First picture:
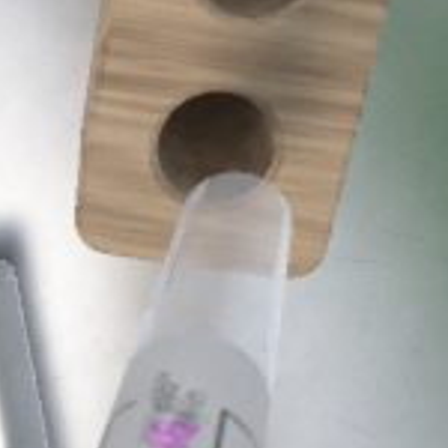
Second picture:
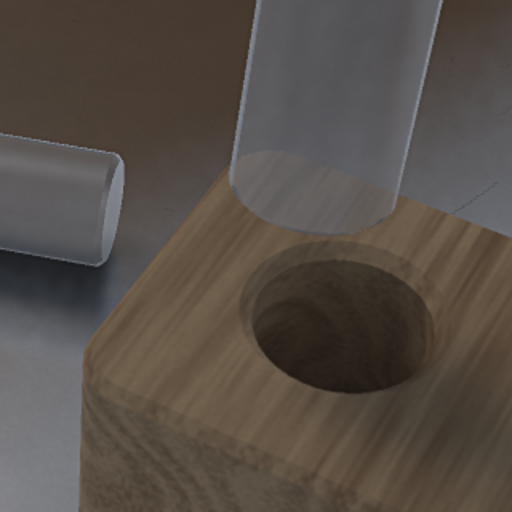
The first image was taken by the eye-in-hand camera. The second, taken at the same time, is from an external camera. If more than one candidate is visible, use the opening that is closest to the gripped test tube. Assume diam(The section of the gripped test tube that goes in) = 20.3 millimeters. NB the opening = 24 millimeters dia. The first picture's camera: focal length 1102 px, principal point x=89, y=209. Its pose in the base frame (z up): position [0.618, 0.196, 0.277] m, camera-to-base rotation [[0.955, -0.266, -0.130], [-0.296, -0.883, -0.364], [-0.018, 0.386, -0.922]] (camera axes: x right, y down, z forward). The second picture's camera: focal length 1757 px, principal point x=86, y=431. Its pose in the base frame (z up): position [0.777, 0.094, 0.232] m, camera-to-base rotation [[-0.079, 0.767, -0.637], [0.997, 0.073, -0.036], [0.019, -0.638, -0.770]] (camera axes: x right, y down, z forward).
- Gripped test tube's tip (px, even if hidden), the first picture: x=236, y=220
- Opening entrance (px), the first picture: x=216, y=150
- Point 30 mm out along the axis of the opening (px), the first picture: x=231, y=208
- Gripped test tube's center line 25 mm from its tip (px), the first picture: x=222, y=280
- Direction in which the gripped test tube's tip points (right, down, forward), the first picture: [0.21, -0.38, 0.90]
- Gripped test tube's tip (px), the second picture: x=311, y=193
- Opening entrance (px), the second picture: x=344, y=314
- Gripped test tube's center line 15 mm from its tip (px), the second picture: x=332, y=82
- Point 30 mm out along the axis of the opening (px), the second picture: x=378, y=137
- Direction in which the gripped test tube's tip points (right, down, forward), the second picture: [-0.08, 0.77, 0.64]
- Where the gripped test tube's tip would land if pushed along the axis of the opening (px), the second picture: x=292, y=312
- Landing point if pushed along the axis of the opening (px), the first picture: x=226, y=180

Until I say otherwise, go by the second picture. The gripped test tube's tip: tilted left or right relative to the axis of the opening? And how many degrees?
Left, 1°

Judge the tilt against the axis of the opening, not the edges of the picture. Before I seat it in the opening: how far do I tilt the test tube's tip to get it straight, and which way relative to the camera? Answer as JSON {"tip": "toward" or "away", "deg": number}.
{"tip": "away", "deg": 11}

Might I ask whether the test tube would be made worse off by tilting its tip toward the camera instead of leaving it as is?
Yes

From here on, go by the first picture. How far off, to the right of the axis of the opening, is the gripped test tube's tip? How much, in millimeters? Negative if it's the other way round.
0.3

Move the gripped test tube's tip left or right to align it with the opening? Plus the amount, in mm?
Left, 0.3 mm

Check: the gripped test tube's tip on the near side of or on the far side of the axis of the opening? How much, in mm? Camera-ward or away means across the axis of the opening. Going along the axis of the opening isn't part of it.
Far side, 6.8 mm

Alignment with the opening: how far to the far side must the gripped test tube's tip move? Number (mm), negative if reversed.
-6.8
